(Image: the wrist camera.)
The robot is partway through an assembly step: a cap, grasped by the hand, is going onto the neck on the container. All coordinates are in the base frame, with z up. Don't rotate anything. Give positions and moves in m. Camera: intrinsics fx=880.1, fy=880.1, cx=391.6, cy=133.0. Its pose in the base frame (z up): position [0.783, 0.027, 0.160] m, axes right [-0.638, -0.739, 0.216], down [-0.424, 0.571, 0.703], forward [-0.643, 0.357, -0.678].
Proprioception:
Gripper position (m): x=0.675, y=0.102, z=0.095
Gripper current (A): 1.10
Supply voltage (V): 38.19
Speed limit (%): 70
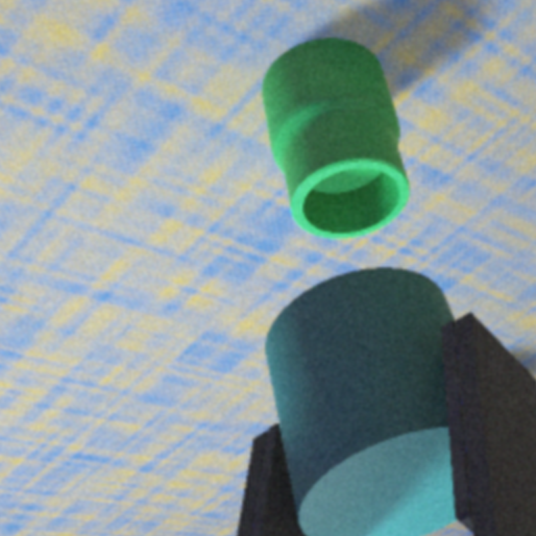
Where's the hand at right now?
x=0.675, y=0.102, z=0.095
